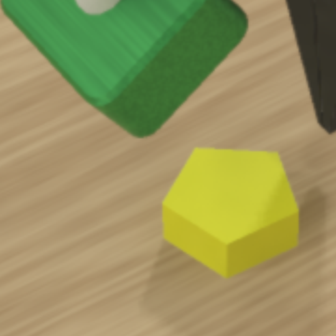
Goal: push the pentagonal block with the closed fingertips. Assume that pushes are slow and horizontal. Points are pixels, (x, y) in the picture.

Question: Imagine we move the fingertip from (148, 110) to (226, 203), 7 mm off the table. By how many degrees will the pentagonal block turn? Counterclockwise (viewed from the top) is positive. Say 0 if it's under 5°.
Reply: 0
